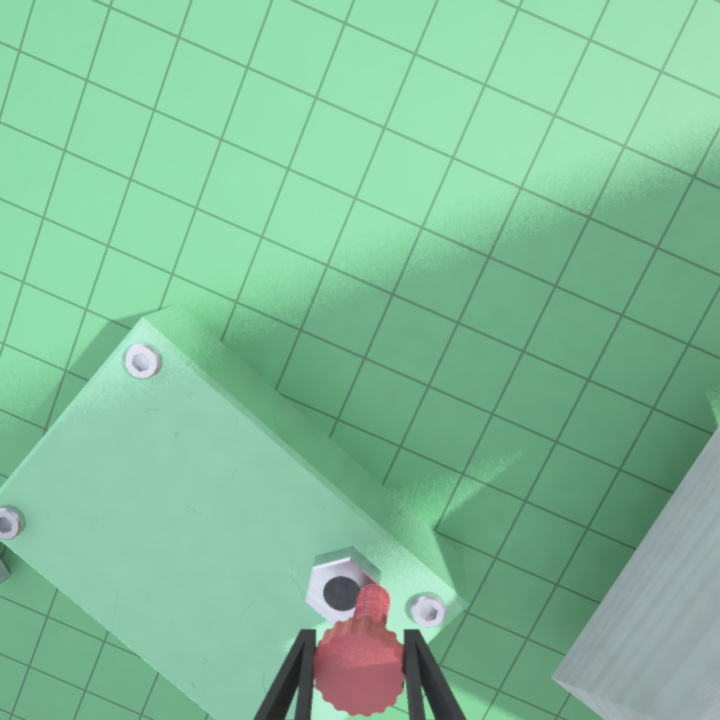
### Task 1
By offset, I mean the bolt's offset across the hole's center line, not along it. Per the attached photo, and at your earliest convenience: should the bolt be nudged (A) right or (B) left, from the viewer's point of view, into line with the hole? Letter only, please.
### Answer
B
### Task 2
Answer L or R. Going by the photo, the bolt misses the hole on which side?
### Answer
R
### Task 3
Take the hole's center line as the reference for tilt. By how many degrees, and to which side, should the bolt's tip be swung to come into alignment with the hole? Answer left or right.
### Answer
3 degrees, left
